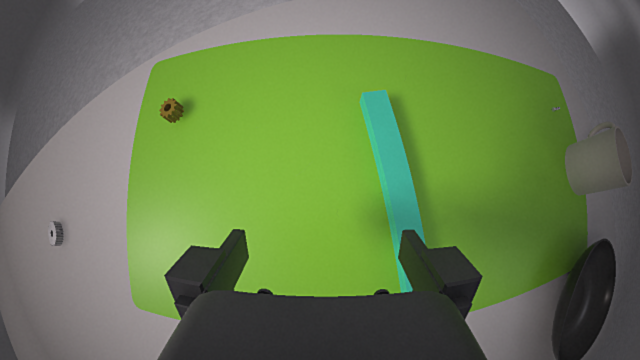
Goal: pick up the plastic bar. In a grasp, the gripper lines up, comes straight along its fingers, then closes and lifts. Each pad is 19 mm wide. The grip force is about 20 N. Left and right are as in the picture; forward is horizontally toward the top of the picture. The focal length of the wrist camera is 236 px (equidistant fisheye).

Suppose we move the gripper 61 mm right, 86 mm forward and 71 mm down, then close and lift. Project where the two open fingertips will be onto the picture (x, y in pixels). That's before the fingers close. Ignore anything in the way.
[345, 136] and [431, 138]

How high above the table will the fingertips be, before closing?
13 mm

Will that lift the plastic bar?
Yes

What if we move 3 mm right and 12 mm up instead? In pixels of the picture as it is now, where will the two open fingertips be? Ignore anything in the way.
[245, 246] and [412, 245]

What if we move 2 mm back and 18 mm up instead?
[236, 251] and [410, 251]

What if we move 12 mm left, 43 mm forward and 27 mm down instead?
[244, 174] and [367, 174]

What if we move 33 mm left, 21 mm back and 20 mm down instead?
[211, 268] and [336, 275]
